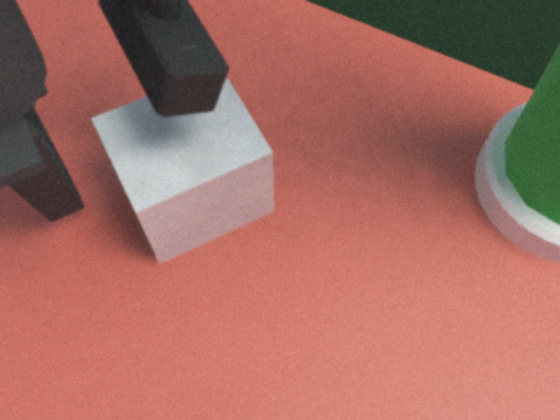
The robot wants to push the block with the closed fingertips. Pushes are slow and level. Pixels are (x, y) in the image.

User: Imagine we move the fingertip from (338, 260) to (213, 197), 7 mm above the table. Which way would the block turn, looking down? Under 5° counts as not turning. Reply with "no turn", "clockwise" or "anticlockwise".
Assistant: anticlockwise
